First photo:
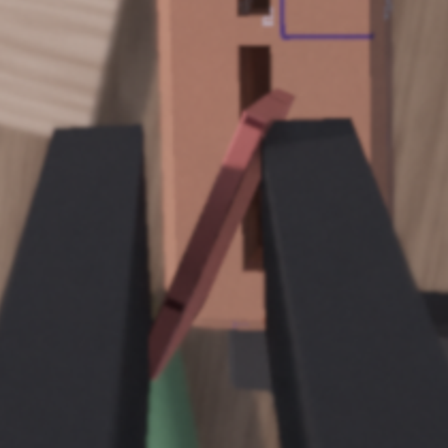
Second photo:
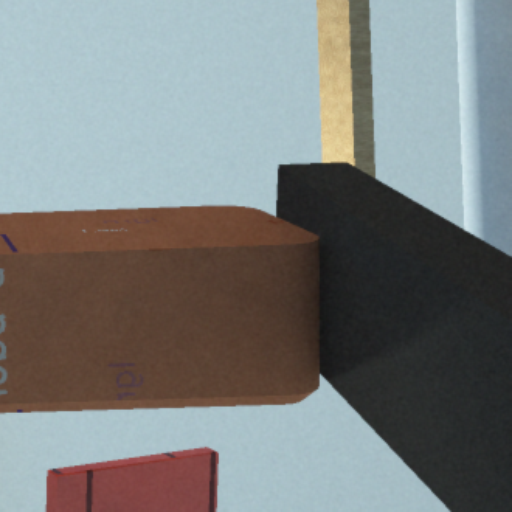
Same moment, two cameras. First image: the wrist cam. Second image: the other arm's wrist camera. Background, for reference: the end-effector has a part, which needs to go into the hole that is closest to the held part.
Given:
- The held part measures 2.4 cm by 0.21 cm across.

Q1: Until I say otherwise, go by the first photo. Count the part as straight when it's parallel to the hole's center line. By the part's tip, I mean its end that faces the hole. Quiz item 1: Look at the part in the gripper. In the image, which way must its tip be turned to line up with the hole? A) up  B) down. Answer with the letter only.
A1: A
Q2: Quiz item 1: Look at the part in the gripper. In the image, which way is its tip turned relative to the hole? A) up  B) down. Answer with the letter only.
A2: B
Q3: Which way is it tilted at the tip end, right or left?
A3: left
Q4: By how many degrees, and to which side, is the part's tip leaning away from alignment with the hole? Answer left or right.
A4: 2 degrees, left
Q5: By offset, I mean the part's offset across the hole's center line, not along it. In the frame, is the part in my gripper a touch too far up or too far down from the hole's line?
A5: down
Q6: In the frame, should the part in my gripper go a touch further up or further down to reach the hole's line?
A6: up
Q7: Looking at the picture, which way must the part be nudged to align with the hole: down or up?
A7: Up
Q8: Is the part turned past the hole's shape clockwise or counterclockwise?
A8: clockwise
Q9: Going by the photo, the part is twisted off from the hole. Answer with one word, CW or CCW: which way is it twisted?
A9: CW
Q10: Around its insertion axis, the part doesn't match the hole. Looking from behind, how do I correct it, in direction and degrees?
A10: Counter-clockwise by 24°
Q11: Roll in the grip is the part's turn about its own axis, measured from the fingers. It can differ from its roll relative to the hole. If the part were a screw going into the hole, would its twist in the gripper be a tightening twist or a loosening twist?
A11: It would be a tightening twist of 25 degrees.
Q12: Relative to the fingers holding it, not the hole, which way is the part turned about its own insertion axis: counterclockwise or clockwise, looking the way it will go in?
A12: Clockwise
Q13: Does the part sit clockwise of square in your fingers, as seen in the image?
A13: Yes
